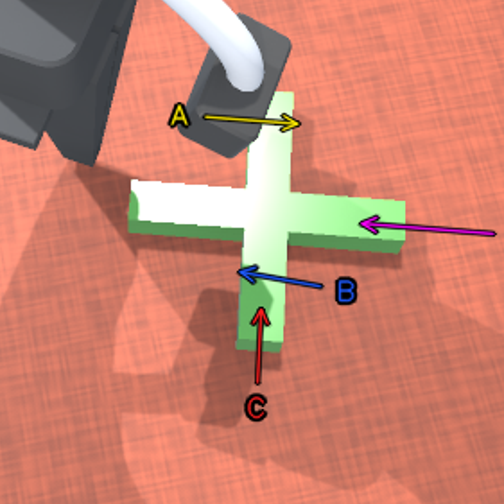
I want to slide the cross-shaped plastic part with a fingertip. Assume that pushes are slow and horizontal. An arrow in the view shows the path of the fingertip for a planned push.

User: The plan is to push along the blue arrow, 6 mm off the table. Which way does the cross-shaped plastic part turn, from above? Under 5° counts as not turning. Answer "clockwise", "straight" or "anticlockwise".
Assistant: clockwise
